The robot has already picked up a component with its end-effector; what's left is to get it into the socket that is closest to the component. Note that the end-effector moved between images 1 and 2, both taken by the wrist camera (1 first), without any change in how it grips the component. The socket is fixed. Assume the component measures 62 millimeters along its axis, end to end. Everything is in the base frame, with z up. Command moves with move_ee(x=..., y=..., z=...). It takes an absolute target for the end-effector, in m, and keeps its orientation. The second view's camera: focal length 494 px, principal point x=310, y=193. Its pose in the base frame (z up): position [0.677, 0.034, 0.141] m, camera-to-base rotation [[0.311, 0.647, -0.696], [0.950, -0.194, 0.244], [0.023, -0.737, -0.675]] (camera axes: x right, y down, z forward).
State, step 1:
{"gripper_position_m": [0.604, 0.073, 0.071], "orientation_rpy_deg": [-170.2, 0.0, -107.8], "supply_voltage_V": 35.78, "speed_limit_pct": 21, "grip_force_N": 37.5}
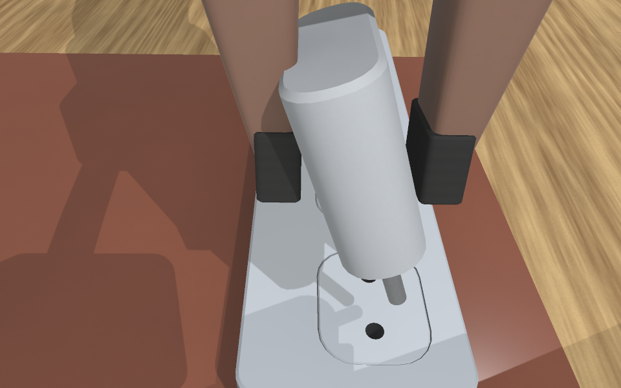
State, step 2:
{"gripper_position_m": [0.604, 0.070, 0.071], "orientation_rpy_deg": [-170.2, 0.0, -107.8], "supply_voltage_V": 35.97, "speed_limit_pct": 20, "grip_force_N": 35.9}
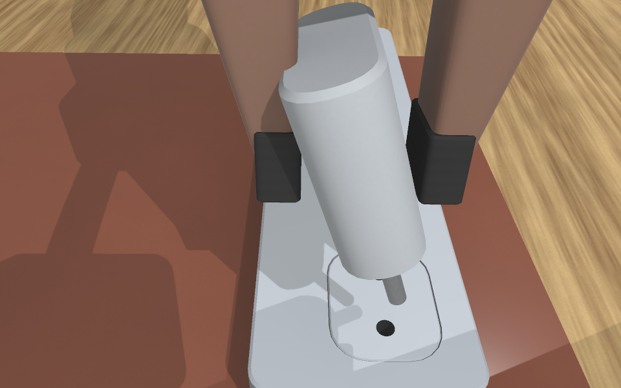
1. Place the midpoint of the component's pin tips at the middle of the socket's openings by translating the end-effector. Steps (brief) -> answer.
Now at [0.604, 0.070, 0.071]
Move by [-0.005, 0.002, -0.020]
x: 0.604 - 0.005 = 0.599
y: 0.070 + 0.002 = 0.072
z: 0.071 - 0.020 = 0.051
So: move_ee(x=0.599, y=0.072, z=0.051)

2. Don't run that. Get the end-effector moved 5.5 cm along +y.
move_ee(x=0.604, y=0.125, z=0.071)

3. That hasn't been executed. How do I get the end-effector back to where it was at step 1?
move_ee(x=0.604, y=0.073, z=0.071)
